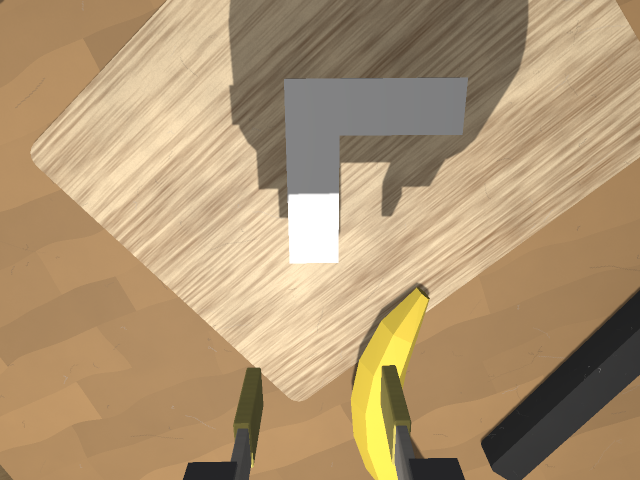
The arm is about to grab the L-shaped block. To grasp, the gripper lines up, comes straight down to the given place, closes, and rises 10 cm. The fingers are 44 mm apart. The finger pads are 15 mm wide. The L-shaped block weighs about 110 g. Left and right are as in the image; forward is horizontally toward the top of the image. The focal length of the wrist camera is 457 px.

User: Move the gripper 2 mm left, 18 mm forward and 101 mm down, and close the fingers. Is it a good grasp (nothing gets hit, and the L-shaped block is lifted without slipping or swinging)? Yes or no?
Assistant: Yes

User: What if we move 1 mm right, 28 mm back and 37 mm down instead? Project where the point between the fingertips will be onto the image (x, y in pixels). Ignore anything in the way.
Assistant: (323, 386)

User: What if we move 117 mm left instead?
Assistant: (6, 388)

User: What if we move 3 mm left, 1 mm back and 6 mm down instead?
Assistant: (313, 378)

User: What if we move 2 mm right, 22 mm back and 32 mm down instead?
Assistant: (324, 379)

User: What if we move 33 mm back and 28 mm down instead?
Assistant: (320, 406)

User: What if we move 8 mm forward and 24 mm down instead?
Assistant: (321, 333)

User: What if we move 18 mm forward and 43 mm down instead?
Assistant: (320, 291)
